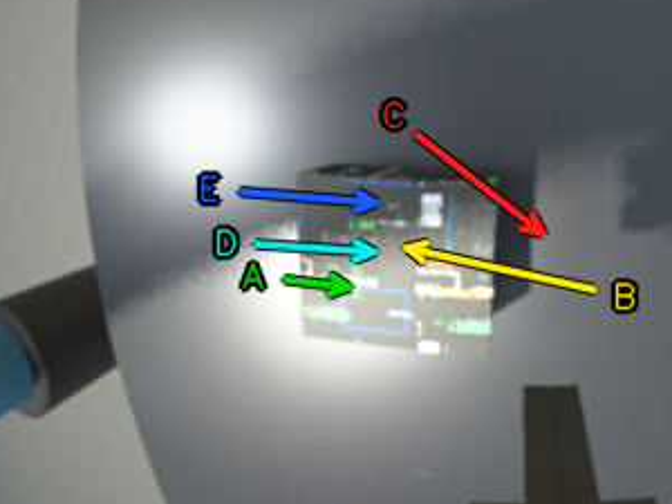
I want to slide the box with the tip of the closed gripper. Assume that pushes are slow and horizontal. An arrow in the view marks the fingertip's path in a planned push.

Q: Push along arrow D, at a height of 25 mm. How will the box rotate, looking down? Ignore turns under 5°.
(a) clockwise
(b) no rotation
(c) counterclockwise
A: b

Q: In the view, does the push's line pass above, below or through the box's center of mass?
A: Through it

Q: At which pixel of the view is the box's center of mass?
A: (403, 252)

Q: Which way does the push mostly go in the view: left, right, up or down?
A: right
